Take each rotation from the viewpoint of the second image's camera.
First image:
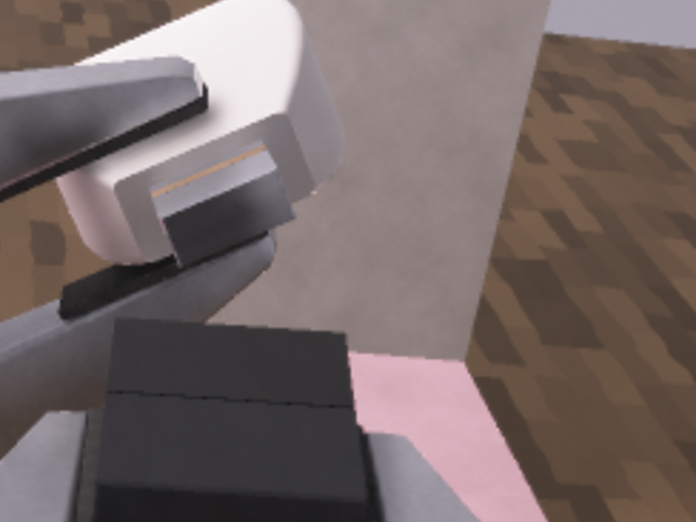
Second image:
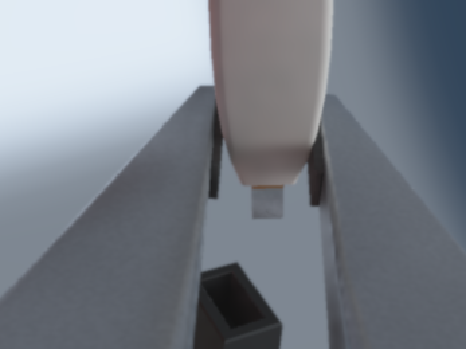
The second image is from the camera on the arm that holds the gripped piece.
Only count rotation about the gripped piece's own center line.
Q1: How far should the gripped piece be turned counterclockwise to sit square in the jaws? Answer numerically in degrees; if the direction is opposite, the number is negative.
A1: -3
